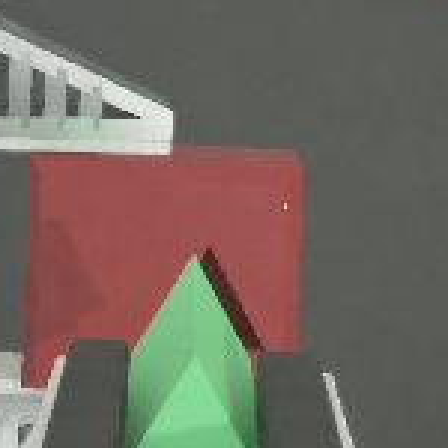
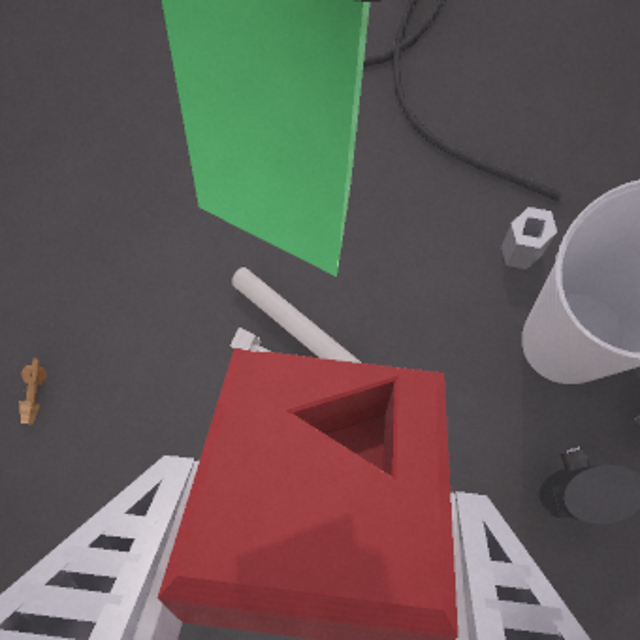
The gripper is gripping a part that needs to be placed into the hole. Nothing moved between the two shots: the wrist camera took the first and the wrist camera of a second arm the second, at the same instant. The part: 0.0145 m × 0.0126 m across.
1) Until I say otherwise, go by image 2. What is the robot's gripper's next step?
Shift the part 9.3 mm to the right and 2.6 mm away from the viewer. Then slide it straight in.
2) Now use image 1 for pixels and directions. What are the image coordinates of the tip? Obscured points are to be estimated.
(191, 322)
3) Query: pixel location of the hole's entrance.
(207, 314)
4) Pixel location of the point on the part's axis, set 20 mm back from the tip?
(192, 388)
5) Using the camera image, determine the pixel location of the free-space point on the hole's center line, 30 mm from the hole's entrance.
(211, 398)
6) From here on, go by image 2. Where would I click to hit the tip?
(295, 218)
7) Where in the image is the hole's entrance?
(360, 419)
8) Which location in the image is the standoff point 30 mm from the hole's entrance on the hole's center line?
(403, 218)
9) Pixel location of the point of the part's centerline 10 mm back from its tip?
(296, 69)
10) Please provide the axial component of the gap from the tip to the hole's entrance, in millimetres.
30.5
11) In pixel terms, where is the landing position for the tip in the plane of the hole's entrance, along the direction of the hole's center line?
(294, 426)
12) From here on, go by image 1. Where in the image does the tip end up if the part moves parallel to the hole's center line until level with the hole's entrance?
(191, 251)
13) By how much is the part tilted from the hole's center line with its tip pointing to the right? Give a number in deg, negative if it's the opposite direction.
0
